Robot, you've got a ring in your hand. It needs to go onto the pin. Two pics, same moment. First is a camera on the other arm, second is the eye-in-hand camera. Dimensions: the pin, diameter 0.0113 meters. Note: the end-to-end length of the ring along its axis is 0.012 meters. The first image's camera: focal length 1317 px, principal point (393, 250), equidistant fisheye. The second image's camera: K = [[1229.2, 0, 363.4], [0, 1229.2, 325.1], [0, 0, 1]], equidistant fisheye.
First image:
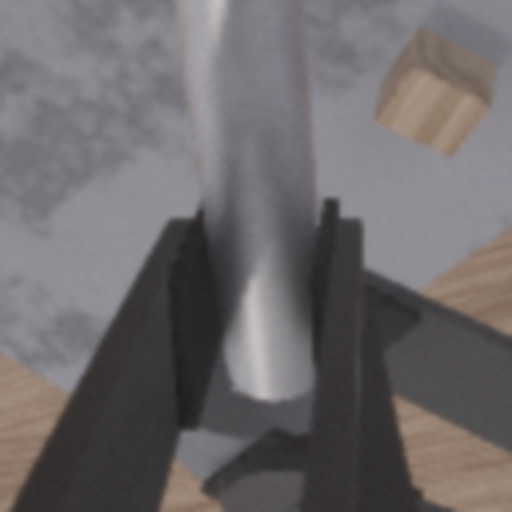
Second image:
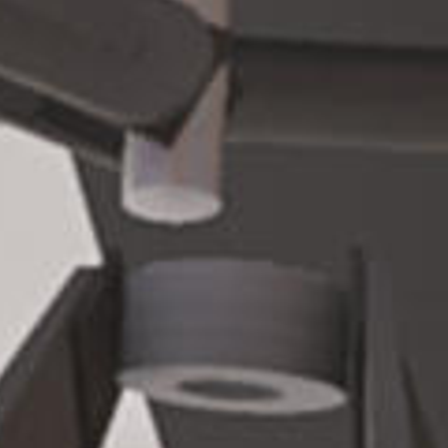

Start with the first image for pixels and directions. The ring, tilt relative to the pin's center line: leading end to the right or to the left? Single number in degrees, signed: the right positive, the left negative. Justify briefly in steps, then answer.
Leading end at (259, 355)
10 mm back along its center line: (263, 406)
If it were straight, that would be at (265, 403)
The difference has a component of 3.2 px to the left
At about 7.8 px/mm, that's 3.2 / 7.8 = 0.4 mm
Its rear end leans asin(0.4 / 10) = 2° that way, so its leading end points to the right
So: 2
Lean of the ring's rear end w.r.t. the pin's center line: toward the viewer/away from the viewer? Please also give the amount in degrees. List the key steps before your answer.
Leading end at (259, 355)
10 mm back along its center line: (263, 406)
If it were straight, that would be at (265, 403)
The difference has a component of 3.4 px toward the viewer
At about 6.39 px/mm, that's 3.4 / 6.39 = 0.5 mm
Its rear end leans asin(0.5 / 10) = 3° that way, so its leading end points away from the viewer
So: toward, 3°
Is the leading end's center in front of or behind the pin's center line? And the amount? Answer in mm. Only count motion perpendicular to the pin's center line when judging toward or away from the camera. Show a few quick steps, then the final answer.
The first image: leading end at (259, 355), pin at (277, 359)
The second image: leading end at (239, 291), pin at (171, 204)
Let g be the gap along the axis, d the offset away from the first image's camera, and s the offset to the right in the first image
s ≈ -2.0 mm
In the first image it looks -0.7 mm out along the axis: 0.61 g - 0.79 d - 0.01 s = -0.7
In the second image it looks 9.6 mm out along the axis: 0.93 g - 0.36 s = 9.6
Solving: g = 9.5 mm, d = 8.3 mm
So: behind, 8.3 mm
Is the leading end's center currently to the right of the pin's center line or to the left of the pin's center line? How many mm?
left, 2.0 mm
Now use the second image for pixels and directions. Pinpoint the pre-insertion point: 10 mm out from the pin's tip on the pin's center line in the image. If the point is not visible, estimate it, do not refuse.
(167, 286)
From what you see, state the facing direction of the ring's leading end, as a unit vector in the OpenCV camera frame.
[0.06, -0.97, 0.24]
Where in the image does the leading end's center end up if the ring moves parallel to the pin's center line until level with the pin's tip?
(241, 213)
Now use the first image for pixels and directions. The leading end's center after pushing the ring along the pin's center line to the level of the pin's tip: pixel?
(253, 305)
